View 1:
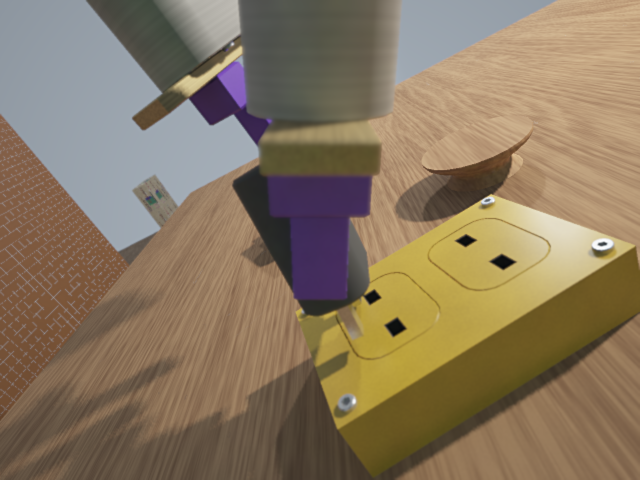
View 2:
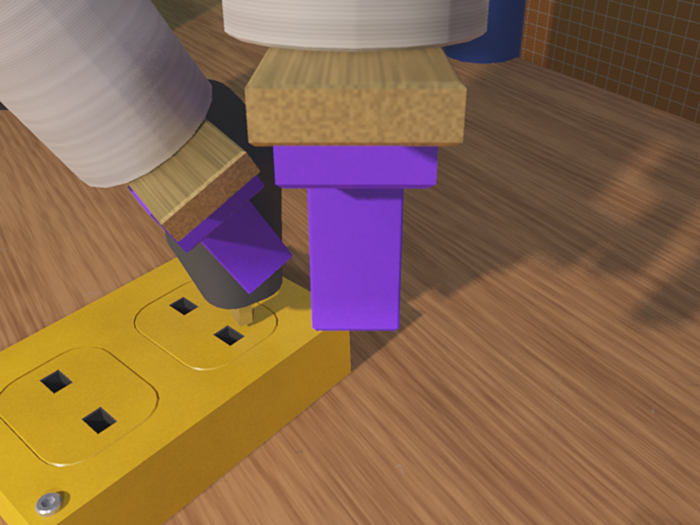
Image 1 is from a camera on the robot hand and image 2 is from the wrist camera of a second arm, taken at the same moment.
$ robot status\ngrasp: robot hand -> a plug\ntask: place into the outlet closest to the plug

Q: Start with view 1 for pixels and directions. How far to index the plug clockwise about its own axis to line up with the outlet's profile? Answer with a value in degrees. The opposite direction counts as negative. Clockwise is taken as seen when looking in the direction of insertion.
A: -15
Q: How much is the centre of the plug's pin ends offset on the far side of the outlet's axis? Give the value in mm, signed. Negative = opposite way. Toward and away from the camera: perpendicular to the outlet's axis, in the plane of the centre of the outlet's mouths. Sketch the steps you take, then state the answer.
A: View 1: tip at [357, 316], outlet at [382, 310]
View 2: tip at [226, 296], outlet at [205, 320]
Let g be the gap along the axis, d the offset away from view 1's camera, and s the offset to the right in view 1
s ≈ -9.0 mm
In view 1 it looks 2.2 mm out along the axis: 0.79 g + 0.61 d + 0.02 s = 2.2
In view 2 it looks 6.1 mm out along the axis: 0.79 g - 0.55 d - 0.29 s = 6.1
Solving: g = 3.8 mm, d = -1.0 mm
Answer: -1.0
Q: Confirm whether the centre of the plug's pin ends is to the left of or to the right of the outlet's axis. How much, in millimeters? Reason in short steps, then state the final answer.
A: Tip at [357, 316], outlet at [382, 310]
Gap along the axis ≈ 3.7 mm
Pushed straight in, it lands at [362, 324]
Its miss has a component of 24.6 px to the left
Scale that way ≈ 2.73 px/mm
Offset = 24.6 / 2.73 = 9.0 mm
Answer: 9.0 mm left
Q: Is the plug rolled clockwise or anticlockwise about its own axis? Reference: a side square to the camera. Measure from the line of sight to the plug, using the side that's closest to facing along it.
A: clockwise
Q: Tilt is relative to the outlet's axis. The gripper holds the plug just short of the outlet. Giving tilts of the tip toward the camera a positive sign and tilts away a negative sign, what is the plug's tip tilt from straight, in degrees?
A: +9°
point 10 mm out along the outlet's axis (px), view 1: [372, 290]
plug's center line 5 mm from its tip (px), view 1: [352, 305]
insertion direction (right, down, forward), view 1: [0.45, 0.79, 0.41]
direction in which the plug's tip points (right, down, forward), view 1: [0.45, 0.86, 0.26]
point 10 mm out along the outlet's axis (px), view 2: [200, 294]
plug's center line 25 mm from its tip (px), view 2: [220, 235]
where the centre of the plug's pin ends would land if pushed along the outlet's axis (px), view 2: [227, 305]
